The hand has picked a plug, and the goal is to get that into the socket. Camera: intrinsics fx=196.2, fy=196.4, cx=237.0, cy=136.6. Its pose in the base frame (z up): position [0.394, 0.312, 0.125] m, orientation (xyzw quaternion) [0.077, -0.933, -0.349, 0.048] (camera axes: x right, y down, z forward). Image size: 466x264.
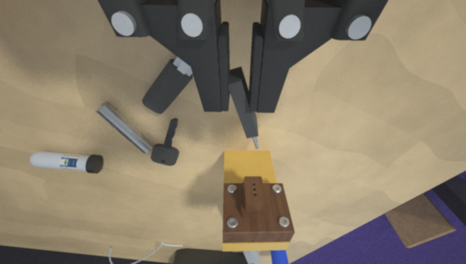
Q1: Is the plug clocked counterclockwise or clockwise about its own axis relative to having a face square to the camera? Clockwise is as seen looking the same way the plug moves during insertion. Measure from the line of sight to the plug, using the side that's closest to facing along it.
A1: Clockwise
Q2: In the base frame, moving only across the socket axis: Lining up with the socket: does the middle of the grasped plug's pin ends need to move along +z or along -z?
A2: -z
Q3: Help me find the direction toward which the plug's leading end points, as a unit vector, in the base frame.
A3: [-0.46, 0.89, 0.01]
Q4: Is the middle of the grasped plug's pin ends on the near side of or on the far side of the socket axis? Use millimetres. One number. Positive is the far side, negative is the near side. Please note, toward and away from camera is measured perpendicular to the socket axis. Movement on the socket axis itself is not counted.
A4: -5.8
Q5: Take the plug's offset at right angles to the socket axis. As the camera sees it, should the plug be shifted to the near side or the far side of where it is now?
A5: the far side
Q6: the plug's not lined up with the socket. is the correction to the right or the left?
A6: to the right
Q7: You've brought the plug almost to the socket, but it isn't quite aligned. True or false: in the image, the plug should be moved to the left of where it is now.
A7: False
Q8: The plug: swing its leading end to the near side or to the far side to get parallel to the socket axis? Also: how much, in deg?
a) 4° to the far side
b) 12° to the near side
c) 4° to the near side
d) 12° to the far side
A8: c
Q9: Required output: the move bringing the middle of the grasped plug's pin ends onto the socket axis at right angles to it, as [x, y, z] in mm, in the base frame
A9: [-3.6, -0.5, -5.1]
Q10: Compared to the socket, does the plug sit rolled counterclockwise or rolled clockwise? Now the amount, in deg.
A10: Clockwise, 3°
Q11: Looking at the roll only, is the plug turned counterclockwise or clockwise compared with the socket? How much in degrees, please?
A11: Clockwise, 3°
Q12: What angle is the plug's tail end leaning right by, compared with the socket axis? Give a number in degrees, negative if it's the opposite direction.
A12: -19
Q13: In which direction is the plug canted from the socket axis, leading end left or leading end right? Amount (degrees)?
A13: Right, 19°
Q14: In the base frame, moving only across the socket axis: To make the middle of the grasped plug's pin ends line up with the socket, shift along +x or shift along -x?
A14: -x
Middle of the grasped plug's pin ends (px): (256, 142)
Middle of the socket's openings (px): (254, 188)
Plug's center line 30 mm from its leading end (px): (235, 76)
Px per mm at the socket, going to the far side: 1.5
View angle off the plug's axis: 48°
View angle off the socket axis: 35°
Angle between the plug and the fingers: 18°
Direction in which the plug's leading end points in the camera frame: [0.29, 0.72, 0.63]
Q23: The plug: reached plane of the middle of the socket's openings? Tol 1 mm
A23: No
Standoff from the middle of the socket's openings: 41.6 mm
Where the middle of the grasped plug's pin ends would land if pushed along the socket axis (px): (248, 196)
